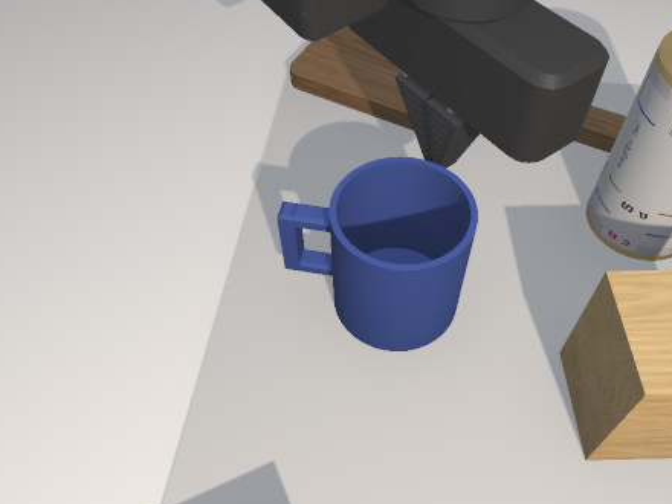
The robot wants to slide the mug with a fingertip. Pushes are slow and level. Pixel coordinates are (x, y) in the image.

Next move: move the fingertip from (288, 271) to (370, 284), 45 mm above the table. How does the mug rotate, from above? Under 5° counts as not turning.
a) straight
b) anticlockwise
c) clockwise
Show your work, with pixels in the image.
In the image, it goes mostly right.
The center of mass is at (387, 261). Projected to the push's height, it's at (388, 249).
The push's line passes below the center of mass.
Pushing right, below the center of mass, turns it counterclockwise.
Answer: b
